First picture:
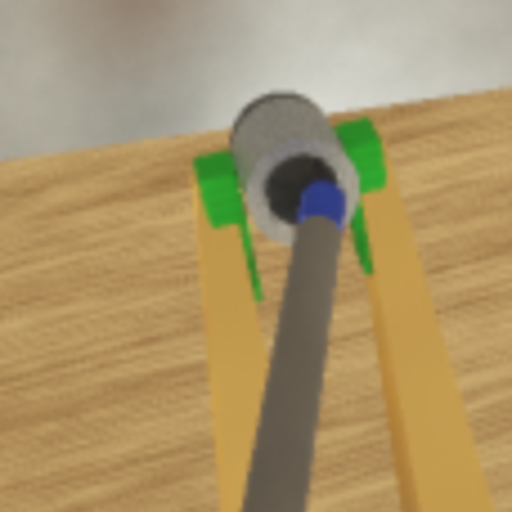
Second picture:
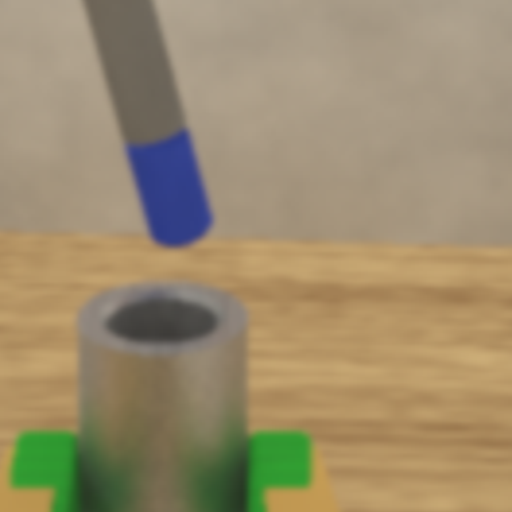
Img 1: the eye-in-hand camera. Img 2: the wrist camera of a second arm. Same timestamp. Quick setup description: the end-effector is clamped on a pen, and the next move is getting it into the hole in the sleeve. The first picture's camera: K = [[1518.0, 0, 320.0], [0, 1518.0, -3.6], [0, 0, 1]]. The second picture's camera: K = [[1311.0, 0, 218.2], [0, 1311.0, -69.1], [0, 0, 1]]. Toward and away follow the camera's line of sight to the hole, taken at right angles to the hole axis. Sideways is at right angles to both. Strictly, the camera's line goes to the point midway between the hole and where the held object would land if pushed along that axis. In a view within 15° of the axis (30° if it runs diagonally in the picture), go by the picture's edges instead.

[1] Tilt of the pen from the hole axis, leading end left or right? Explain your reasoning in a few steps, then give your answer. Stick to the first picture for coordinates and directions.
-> Leading end at [324, 199]
50 mm back along its center line: [296, 371]
If it were straight, that would be at [387, 333]
The difference has a component of 98.8 px left
At about 7.76 px/mm, that's 98.8 / 7.76 = 12.7 mm
Its rear end leans asin(12.7 / 50) = 15° that way, so its leading end points right
Answer: right

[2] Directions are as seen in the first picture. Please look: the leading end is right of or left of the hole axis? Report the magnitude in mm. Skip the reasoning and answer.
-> right, 2.6 mm

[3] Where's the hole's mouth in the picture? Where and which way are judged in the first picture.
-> [303, 193]

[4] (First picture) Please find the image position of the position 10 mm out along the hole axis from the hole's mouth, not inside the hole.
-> [312, 214]

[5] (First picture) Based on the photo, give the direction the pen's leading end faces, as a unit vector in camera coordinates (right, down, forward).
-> [0.07, -0.32, 0.95]

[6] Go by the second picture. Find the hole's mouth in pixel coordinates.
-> [162, 315]

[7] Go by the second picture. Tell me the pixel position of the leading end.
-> [184, 236]

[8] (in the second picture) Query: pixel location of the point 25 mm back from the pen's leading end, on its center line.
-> [125, 24]

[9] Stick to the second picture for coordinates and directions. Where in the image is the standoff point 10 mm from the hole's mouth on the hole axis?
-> [162, 228]

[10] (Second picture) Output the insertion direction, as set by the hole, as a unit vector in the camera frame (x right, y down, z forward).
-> [0.00, 0.99, 0.14]

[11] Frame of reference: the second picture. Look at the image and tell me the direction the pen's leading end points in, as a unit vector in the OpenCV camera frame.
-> [0.25, 0.95, 0.19]

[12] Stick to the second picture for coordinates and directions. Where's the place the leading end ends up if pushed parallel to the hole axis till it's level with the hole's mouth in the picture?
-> [184, 309]

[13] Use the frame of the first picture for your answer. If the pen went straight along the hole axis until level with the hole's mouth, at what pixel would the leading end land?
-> [315, 181]
